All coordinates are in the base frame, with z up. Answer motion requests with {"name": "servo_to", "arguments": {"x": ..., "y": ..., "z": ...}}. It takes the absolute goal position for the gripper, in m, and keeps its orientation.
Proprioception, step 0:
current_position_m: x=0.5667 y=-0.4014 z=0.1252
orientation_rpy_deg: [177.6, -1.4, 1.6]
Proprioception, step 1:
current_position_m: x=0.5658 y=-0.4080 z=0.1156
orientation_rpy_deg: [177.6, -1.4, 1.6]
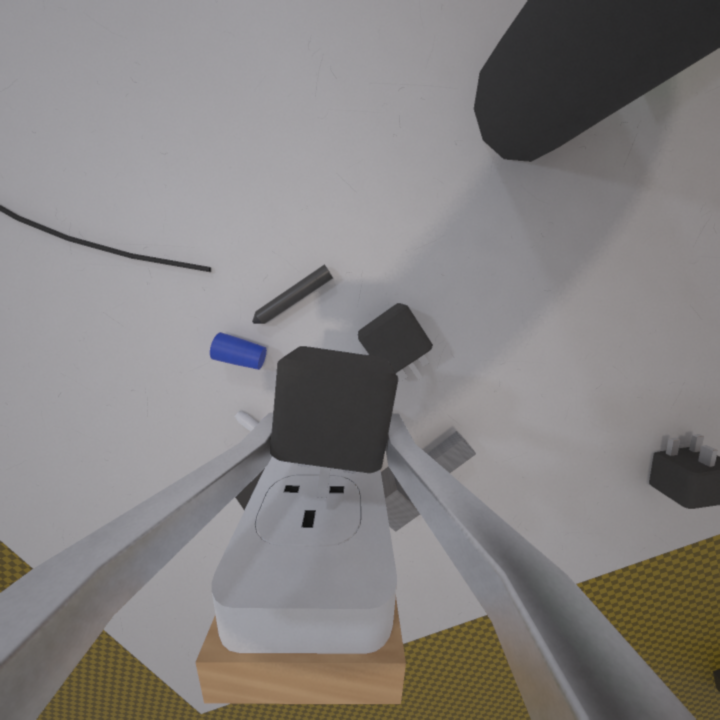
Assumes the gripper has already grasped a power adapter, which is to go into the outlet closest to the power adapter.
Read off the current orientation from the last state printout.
[177.6, -1.4, 1.6]

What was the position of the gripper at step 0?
x=0.5667 y=-0.4014 z=0.1252
